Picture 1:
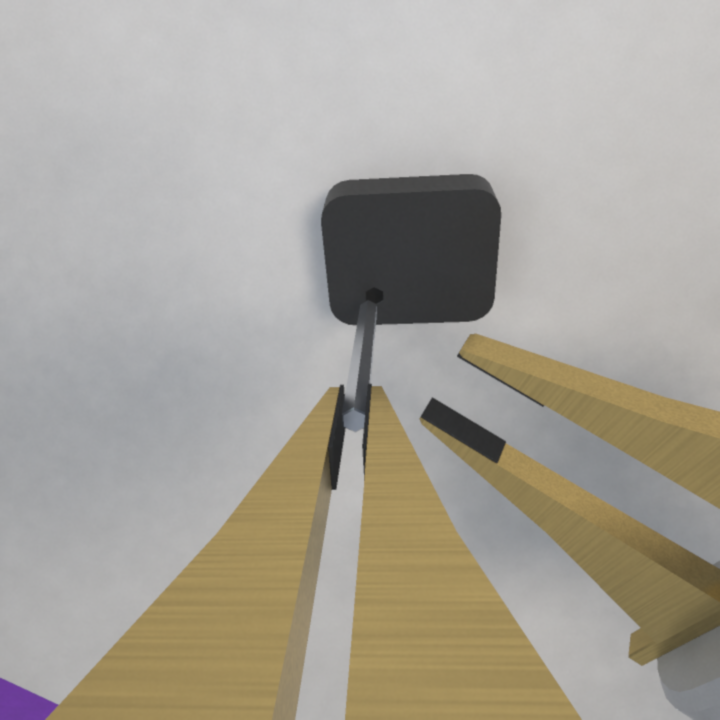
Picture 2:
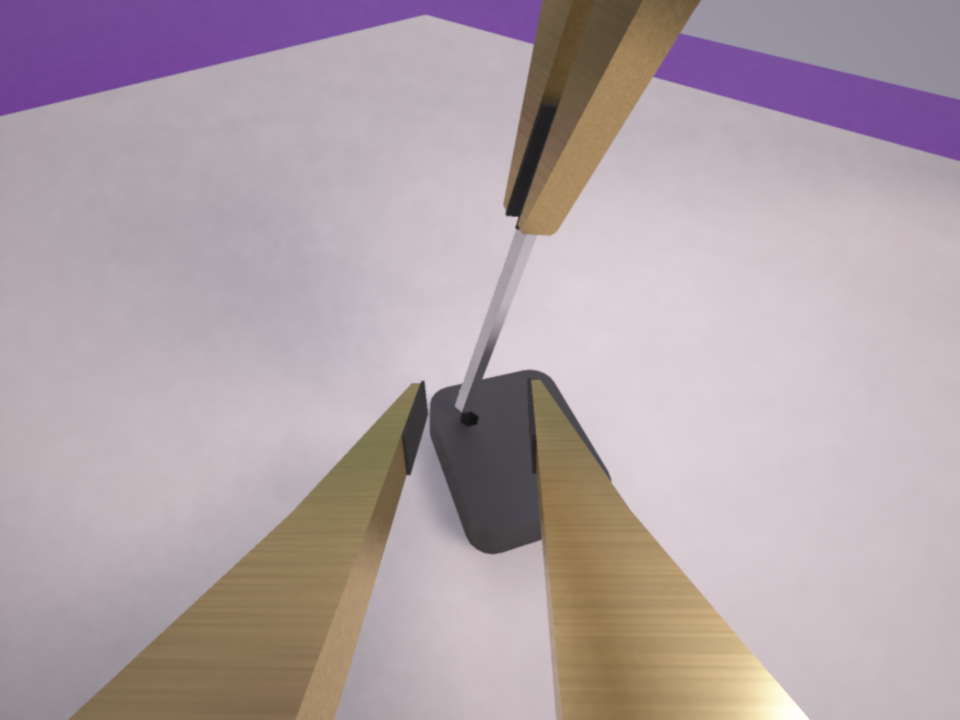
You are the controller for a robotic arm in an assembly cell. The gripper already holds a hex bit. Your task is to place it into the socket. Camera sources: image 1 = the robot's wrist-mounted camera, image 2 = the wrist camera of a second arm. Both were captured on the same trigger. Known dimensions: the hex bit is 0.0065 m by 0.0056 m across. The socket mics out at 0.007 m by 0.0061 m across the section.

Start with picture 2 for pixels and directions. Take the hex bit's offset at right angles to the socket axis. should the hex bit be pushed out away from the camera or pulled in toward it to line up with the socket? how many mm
pulled in toward the camera, 1.1 mm

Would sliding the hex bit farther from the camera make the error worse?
Yes

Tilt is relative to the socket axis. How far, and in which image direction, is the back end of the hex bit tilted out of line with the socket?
10.6° to the right

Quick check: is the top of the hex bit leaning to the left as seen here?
No.

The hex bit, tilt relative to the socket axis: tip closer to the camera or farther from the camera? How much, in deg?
Closer, 4.6°

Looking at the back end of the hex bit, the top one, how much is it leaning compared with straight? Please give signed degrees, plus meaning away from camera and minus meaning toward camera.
+4.6°
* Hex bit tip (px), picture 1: (368, 308)
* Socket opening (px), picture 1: (374, 296)
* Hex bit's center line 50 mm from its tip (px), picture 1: (361, 365)
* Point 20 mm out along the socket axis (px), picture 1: (373, 325)
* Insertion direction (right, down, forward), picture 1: [0.04, -0.57, 0.82]
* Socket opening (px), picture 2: (469, 418)
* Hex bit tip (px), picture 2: (463, 406)
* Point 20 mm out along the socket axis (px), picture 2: (473, 380)
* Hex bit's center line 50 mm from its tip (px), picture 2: (505, 289)
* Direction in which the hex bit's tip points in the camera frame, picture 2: [-0.26, 0.72, 0.64]
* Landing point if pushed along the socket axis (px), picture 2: (462, 415)
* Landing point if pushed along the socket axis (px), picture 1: (369, 301)

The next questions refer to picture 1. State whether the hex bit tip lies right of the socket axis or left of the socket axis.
Left

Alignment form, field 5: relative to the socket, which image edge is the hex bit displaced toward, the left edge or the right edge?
Left edge

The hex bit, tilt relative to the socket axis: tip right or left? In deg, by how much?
Right, 1.1°

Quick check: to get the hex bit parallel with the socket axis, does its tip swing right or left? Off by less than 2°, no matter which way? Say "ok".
ok
